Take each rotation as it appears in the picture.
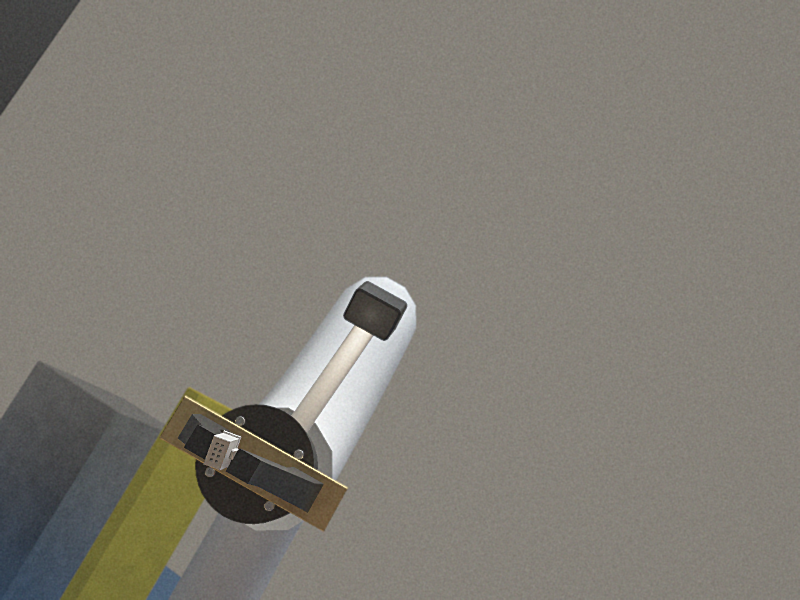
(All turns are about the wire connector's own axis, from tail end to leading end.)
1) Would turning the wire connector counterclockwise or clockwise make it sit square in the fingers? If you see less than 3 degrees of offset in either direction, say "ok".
Clockwise
